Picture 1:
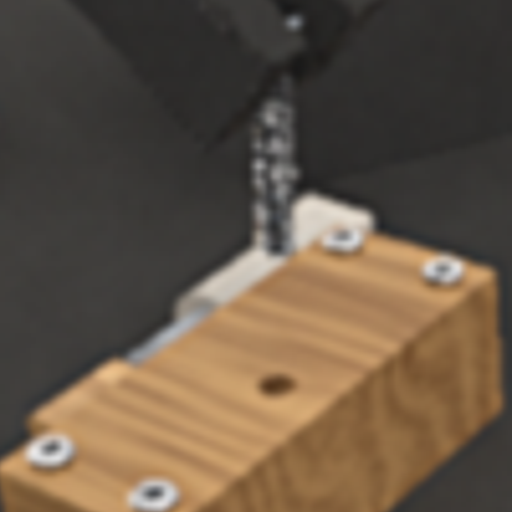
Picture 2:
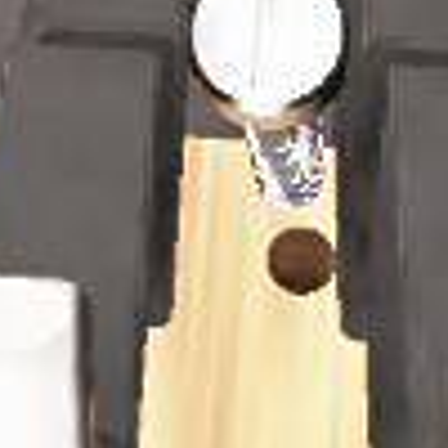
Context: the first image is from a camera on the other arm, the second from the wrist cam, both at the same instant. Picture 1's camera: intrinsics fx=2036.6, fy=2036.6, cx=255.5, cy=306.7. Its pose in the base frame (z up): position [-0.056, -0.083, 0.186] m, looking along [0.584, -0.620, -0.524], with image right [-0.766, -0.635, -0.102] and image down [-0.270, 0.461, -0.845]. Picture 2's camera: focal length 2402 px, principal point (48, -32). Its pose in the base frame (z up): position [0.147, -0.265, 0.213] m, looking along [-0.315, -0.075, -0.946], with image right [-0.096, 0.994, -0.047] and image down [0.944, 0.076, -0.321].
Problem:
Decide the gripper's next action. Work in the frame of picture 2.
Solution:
Tilt the held item's back end 5.0 degrees right, pivoting on its leading end. Move the held item 1.9 mm right and 1.6 mm down in the image. Then push it straight in.
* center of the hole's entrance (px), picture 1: (276, 385)
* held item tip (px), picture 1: (278, 252)
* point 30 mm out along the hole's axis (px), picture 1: (255, 200)
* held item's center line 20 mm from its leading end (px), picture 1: (272, 115)
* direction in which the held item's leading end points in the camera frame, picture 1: [0.05, 0.88, 0.47]
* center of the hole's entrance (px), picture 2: (301, 260)
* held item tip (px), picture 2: (290, 176)
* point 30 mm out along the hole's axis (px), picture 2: (325, 168)
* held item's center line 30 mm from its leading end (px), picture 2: (269, 52)
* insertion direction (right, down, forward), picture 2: [0.05, 0.32, 0.95]
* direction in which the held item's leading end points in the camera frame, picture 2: [0.13, 0.32, 0.94]
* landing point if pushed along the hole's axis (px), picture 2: (277, 241)
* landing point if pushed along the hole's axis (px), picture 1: (293, 381)
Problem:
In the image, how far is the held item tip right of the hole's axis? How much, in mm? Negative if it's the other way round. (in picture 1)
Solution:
2.4
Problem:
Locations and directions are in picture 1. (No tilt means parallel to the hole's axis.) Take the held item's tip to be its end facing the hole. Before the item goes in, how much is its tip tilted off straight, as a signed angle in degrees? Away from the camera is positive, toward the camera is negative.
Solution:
-3.7°
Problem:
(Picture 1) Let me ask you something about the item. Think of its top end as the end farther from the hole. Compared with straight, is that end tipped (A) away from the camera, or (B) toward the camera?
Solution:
A
